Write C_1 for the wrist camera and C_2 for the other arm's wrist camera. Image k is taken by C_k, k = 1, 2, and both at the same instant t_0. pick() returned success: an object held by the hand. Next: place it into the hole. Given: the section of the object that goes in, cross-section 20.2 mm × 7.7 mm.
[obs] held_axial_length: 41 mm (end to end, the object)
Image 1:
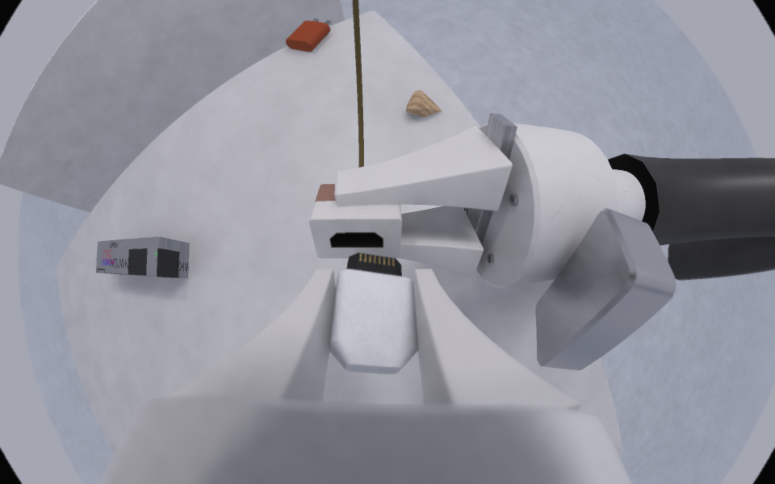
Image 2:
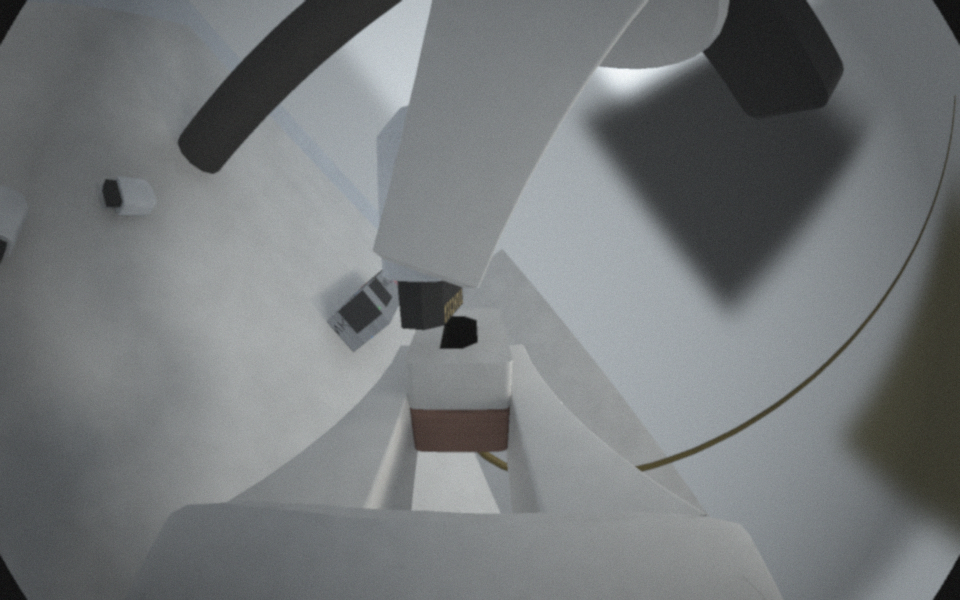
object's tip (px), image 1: [375, 261]
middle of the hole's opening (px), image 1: [356, 240]
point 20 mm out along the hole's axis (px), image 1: [352, 282]
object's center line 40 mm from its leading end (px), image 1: [373, 365]
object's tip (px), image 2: [437, 313]
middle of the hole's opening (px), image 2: [460, 330]
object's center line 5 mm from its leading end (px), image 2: [436, 290]
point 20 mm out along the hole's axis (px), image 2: [458, 246]
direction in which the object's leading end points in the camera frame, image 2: [0.02, 0.96, 0.28]
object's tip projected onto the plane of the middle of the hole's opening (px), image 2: [438, 342]
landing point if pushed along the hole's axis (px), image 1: [375, 248]
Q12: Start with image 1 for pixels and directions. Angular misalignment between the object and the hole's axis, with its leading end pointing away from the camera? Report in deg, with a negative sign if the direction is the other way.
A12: -1
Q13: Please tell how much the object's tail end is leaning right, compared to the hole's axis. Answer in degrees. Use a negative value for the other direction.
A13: 0
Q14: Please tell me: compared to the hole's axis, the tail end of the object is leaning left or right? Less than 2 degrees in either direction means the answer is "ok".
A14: ok
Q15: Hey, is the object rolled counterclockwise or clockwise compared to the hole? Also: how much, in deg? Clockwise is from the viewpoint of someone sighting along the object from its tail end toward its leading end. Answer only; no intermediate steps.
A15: clockwise, 13 degrees
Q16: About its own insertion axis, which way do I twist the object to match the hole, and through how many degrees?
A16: Counterclockwise, through 13 degrees.
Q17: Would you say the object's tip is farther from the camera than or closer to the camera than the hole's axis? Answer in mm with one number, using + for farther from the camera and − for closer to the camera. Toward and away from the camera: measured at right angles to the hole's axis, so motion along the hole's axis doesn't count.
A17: 3.9
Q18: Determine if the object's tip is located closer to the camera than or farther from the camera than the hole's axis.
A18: farther
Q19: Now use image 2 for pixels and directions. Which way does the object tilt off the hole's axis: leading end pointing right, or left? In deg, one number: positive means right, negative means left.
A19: 1
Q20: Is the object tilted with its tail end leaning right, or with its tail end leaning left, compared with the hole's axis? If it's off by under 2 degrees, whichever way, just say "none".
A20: none
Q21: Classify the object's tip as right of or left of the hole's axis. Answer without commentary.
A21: left
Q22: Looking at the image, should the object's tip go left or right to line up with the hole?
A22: right
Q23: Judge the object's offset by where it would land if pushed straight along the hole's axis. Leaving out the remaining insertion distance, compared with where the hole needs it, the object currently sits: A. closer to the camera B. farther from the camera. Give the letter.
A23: A
